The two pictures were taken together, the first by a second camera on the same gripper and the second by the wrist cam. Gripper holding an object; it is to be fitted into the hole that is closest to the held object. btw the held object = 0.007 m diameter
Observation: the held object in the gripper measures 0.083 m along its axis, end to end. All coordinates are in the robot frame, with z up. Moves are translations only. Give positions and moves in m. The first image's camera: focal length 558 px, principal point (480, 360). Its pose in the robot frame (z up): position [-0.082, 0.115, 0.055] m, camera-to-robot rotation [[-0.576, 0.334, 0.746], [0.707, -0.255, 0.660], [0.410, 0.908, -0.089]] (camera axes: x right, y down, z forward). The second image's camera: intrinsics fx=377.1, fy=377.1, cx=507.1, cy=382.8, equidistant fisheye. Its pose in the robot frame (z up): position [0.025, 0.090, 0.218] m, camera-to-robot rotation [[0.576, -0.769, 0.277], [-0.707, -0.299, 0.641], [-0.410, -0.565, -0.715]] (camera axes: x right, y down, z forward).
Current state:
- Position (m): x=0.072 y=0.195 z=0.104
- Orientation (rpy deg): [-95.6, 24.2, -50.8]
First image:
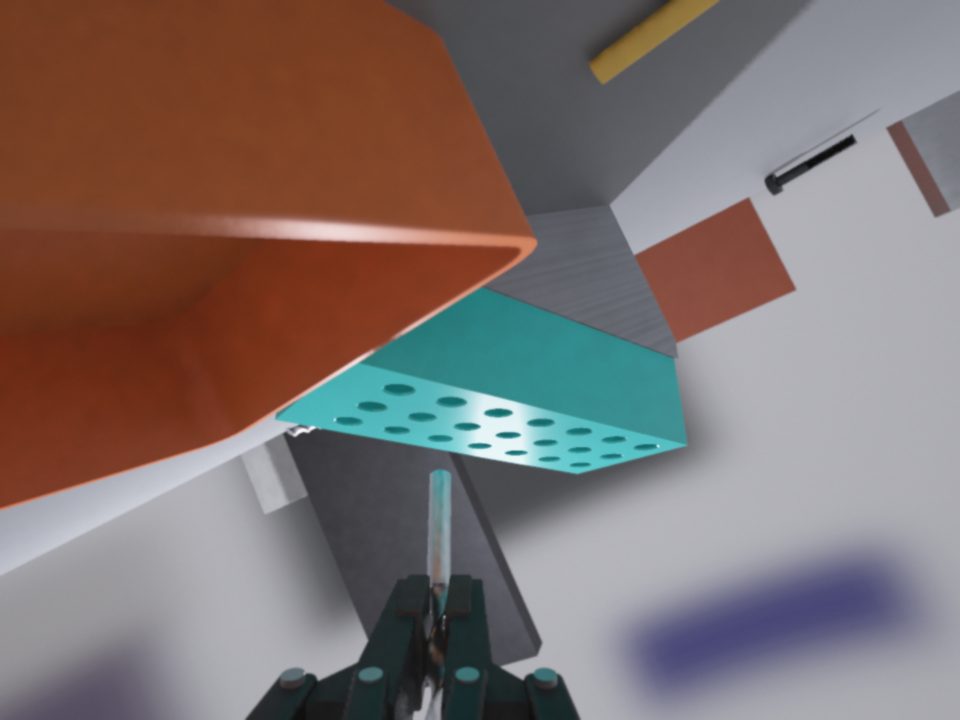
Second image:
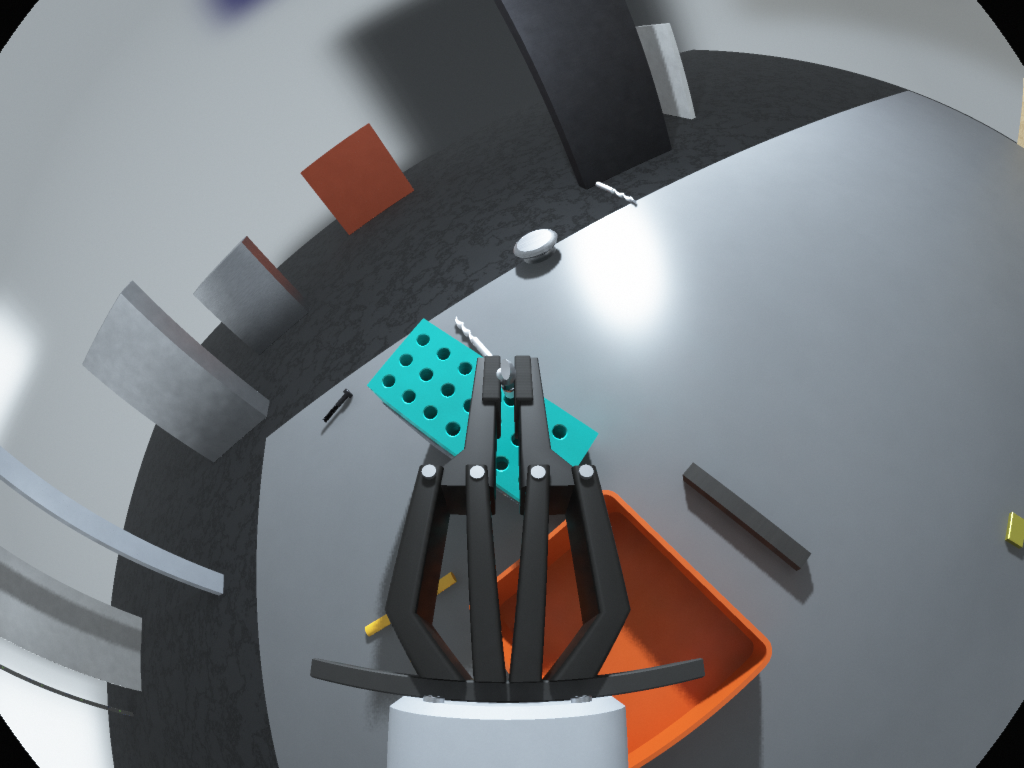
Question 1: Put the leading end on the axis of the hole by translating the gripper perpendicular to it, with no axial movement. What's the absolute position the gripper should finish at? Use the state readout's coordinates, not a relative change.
x=0.072 y=0.194 z=0.104
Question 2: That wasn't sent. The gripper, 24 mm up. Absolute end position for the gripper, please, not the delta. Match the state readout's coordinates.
x=0.072 y=0.195 z=0.128
